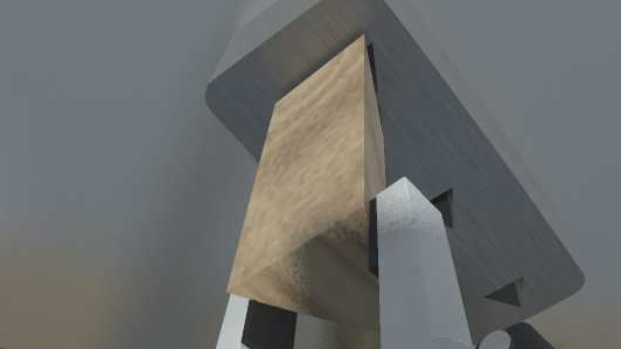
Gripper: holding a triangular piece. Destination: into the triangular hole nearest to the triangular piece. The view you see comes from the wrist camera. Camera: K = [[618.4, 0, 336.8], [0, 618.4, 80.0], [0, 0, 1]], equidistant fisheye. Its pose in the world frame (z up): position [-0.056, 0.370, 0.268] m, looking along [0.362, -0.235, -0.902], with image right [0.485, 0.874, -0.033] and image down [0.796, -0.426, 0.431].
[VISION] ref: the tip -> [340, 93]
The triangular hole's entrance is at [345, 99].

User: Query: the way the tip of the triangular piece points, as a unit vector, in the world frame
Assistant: [0.00, 0.01, -1.00]
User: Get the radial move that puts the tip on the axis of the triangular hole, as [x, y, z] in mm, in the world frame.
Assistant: [4.1, -0.8, 0.0]
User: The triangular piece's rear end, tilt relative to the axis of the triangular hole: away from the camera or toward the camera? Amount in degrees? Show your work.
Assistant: If it were straight, the triangular piece would be seen about 27° from end-on
It's seen about 27° from end-on
Its rear end leans 27 - 27 = 0°
Answer: 0°
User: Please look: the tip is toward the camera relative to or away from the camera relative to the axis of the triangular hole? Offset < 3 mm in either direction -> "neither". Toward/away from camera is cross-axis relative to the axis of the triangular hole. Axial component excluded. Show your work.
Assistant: Tip at [340, 93], triangular hole at [345, 99]
Gap along the axis ≈ 3.3 mm
Pushed straight in, it lands at [341, 88]
Its miss has a component of 10.9 px toward the camera
Scale that way ≈ 2.75 px/mm
Offset = 10.9 / 2.75 = 4.0 mm
Answer: toward
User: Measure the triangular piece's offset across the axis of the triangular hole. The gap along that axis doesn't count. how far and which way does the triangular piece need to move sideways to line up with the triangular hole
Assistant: 1.5 mm right
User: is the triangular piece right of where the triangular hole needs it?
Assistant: no
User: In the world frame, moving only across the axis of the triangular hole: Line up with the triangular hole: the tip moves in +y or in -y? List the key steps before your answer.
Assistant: Move right ≈ 1.5 mm, along [0.52, 0.85, 0.00]
Move away from the camera ≈ 3.9 mm, along [0.85, -0.52, 0.00]
y: 1.5 × 0.85 + 3.9 × -0.52 = -0.8 mm
Answer: -y
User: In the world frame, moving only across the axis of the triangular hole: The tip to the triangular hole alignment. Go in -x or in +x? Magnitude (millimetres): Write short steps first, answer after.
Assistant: Move right ≈ 1.5 mm, along [0.52, 0.85, 0.00]
Move away from the camera ≈ 3.9 mm, along [0.85, -0.52, 0.00]
x: 1.5 × 0.52 + 3.9 × 0.85 = 4.1 mm
Answer: 4.1 mm +x
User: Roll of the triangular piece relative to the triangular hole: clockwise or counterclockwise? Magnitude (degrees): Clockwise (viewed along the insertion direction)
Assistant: 4° counterclockwise
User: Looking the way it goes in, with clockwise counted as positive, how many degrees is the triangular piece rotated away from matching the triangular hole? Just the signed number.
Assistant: -4
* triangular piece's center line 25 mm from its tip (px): [337, 133]
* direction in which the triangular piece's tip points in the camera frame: [0.04, -0.43, 0.90]
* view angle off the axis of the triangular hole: 27°
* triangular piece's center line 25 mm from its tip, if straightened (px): [338, 133]
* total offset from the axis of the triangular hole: 4.2 mm
